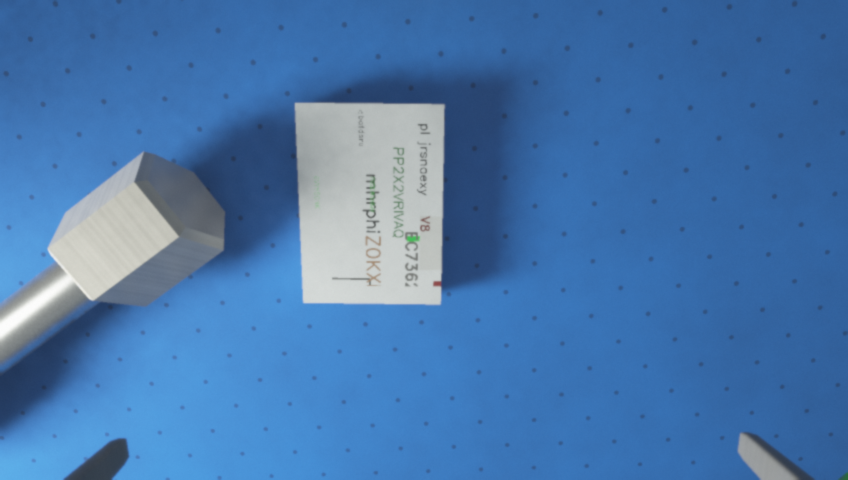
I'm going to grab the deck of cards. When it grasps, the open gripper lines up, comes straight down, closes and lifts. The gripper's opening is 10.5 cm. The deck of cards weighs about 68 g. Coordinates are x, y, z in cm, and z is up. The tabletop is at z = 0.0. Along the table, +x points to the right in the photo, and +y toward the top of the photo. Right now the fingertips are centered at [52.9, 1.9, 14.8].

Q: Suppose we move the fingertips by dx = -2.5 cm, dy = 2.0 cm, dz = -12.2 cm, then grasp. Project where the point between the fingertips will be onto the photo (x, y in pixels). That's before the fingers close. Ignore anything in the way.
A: [368, 216]

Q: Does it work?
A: No
